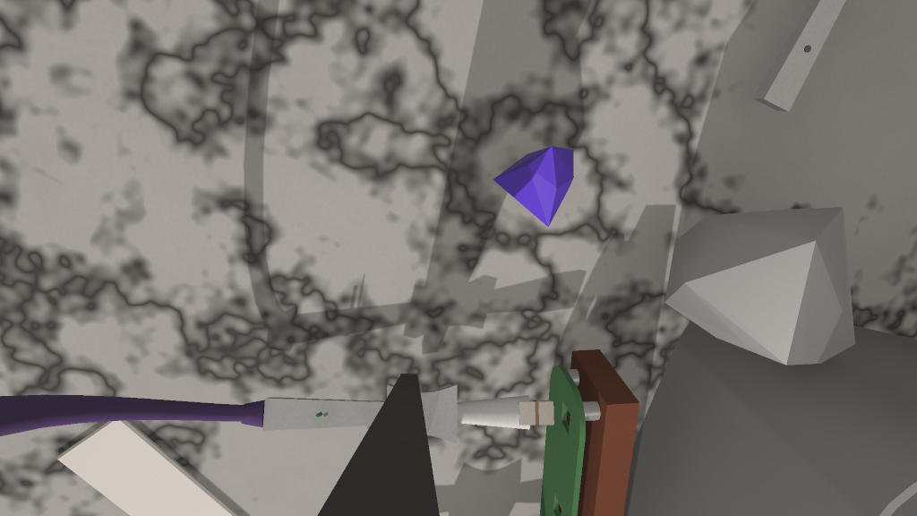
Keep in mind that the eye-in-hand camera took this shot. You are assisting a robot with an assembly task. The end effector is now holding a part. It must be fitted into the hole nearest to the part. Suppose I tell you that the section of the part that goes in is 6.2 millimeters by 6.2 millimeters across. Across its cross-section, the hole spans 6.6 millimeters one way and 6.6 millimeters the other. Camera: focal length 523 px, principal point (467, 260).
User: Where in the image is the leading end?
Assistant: (551, 412)
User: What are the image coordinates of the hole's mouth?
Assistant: (565, 417)
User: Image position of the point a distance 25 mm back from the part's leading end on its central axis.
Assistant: (462, 412)
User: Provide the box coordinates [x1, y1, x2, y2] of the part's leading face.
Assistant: [548, 399, 554, 424]
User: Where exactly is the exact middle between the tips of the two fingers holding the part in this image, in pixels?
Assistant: (408, 408)
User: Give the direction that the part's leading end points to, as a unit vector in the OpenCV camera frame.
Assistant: [1.00, 0.01, 0.06]
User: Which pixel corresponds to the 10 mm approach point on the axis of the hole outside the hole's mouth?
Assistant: (531, 420)
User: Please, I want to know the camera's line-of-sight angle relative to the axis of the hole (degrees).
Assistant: 73
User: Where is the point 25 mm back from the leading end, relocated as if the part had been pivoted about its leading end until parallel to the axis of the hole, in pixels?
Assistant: (462, 418)
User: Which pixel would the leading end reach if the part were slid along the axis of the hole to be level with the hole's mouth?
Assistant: (568, 410)
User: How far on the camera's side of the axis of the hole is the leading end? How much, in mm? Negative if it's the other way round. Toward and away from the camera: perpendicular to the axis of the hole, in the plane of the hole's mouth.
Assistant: 3.4
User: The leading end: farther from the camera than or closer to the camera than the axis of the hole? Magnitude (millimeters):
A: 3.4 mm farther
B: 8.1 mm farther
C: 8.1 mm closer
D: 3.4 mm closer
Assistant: D
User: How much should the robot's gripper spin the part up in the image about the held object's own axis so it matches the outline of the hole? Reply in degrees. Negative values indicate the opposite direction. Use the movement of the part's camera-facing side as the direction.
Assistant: -30
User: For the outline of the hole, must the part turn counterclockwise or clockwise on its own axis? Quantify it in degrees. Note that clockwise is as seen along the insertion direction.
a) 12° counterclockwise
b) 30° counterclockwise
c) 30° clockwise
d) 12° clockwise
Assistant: c
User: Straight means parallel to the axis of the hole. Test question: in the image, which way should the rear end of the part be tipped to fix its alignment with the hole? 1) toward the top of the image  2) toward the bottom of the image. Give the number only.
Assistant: 2
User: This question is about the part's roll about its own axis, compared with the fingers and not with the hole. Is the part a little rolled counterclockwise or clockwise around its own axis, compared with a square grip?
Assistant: Counterclockwise
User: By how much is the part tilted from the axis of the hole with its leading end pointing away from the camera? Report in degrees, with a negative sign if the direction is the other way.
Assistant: -3
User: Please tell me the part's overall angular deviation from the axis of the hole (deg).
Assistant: 5
